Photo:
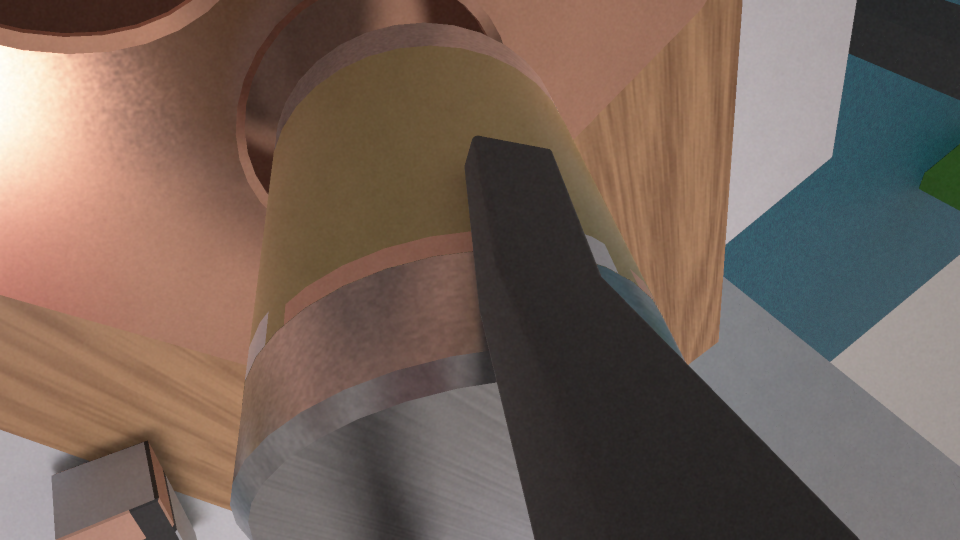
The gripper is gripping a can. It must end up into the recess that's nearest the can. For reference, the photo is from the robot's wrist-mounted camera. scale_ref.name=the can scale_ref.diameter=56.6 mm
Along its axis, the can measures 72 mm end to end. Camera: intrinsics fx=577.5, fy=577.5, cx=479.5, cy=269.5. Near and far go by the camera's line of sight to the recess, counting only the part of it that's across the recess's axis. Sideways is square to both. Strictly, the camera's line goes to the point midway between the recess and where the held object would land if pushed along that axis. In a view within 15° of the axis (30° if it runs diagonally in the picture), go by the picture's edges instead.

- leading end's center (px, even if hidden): x=422, y=157
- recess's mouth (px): x=388, y=126
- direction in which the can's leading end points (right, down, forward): [-0.17, -0.71, 0.68]
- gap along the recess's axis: 13.8 mm
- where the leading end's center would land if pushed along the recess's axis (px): x=394, y=126
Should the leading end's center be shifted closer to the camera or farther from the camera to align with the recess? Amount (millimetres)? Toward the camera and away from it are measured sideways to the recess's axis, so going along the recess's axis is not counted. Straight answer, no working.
closer, 1.1 mm
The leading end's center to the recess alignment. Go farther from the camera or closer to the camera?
closer
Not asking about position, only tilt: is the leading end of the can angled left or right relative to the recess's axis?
right
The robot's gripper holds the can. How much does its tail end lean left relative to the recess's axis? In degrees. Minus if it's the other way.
18
